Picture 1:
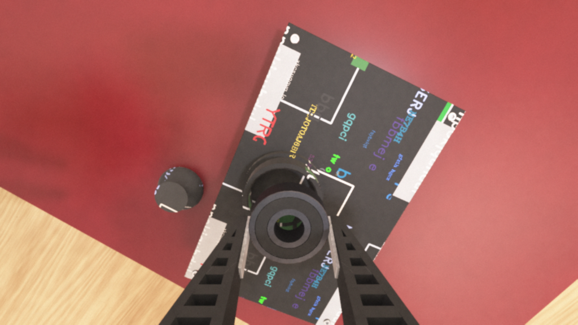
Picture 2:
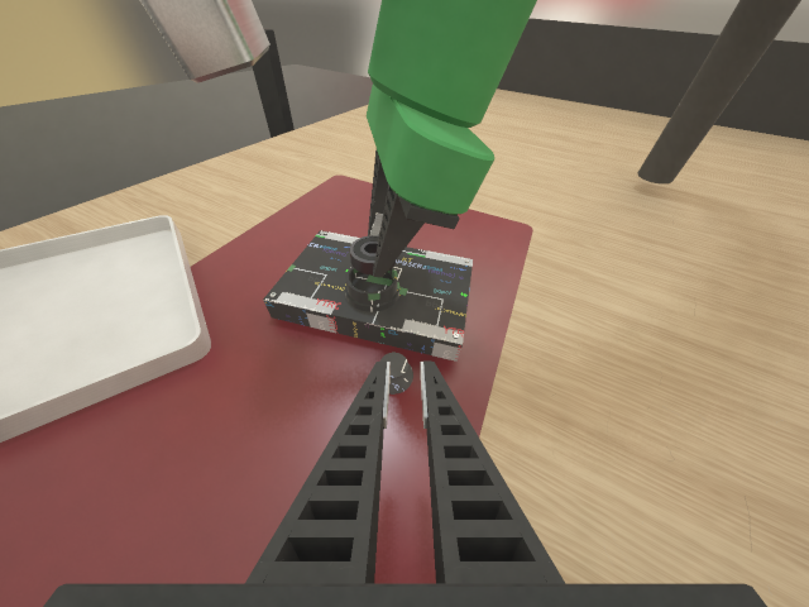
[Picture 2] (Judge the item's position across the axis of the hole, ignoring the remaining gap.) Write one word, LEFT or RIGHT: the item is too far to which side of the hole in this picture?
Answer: RIGHT
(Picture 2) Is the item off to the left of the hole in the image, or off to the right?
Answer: It's off to the right.
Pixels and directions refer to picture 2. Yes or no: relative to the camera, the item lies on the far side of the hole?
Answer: Yes
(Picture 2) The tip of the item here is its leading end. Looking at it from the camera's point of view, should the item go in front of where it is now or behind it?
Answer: front
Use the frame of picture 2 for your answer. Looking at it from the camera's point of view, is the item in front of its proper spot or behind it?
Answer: behind
